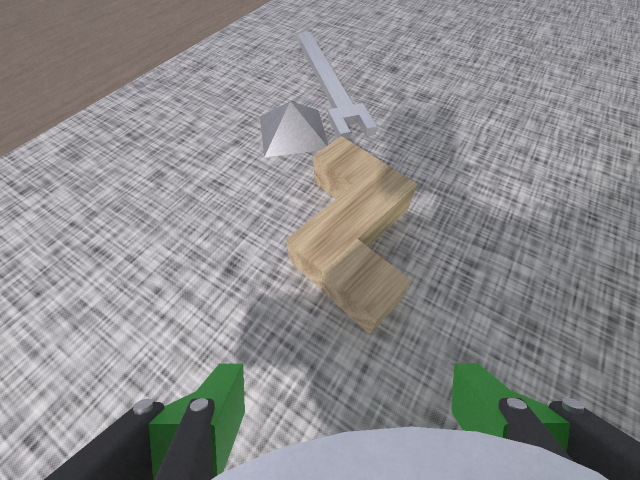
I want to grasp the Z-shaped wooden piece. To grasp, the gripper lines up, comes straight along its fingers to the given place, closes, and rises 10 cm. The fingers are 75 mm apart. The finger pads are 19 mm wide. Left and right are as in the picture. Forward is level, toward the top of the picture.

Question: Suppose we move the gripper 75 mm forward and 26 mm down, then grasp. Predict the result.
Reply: It's held firmly, and lifts cleanly.
